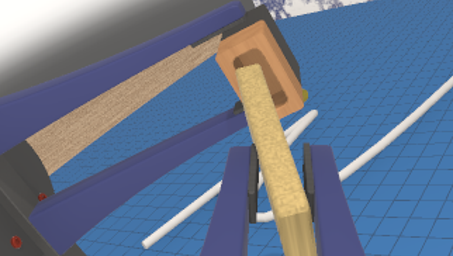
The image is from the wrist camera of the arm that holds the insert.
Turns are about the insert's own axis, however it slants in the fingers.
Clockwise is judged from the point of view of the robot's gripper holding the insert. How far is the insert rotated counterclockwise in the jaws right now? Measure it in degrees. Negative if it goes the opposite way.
7

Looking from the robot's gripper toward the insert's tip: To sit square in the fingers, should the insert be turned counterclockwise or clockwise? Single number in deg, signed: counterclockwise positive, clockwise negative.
-7
